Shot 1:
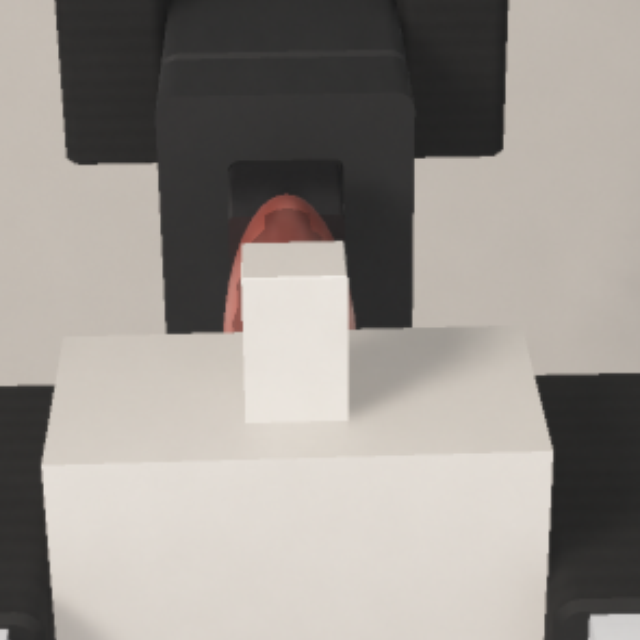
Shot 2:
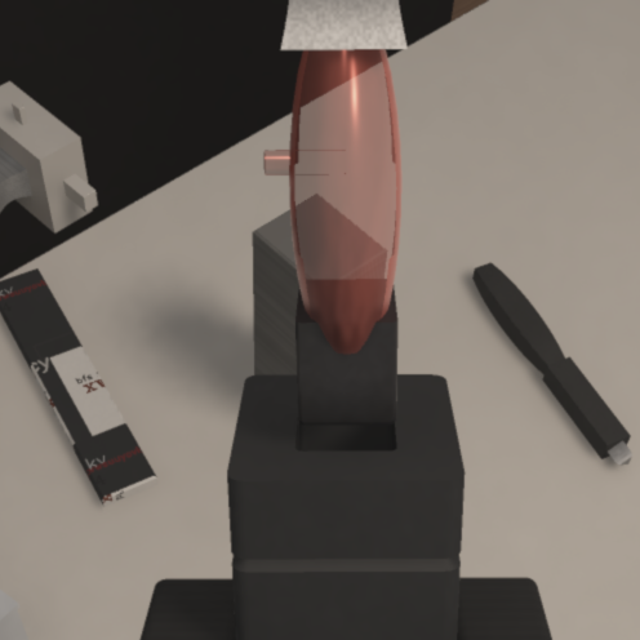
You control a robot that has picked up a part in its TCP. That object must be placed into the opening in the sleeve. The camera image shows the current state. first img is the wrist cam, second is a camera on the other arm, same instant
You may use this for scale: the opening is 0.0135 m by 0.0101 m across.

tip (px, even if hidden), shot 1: x=285, y=227
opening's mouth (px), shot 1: x=287, y=228
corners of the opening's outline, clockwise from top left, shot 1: x=228, y=161, x=343, y=158, x=344, y=292, x=233, y=294
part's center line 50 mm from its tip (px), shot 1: x=298, y=573
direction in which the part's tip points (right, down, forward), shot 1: [-0.04, -0.43, 0.90]
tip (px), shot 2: x=347, y=399
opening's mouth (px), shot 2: x=346, y=422
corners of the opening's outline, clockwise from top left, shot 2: x=299, y=396, x=392, y=396, x=397, y=451, x=294, y=451
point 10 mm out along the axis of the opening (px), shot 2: x=345, y=331
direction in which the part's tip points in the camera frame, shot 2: [0.00, 0.89, 0.45]
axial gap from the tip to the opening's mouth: 3.4 mm
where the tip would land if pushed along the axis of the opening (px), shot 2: x=347, y=429
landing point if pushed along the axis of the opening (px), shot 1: x=285, y=210
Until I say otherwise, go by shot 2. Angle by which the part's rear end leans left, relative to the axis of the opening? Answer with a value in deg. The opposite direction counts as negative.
0
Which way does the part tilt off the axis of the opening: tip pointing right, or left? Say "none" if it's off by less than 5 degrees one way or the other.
none
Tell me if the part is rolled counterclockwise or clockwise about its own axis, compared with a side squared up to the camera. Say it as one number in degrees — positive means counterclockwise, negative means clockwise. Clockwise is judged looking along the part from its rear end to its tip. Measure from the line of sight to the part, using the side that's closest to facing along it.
0
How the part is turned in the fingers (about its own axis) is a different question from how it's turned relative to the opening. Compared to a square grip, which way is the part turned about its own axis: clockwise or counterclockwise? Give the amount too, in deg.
0 degrees
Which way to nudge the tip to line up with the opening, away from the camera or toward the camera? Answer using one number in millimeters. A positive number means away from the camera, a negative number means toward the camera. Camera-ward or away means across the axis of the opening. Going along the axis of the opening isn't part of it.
+1.8
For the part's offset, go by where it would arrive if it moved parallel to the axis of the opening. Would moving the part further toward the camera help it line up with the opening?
No
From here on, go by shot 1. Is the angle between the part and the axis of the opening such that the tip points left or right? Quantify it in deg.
0 degrees
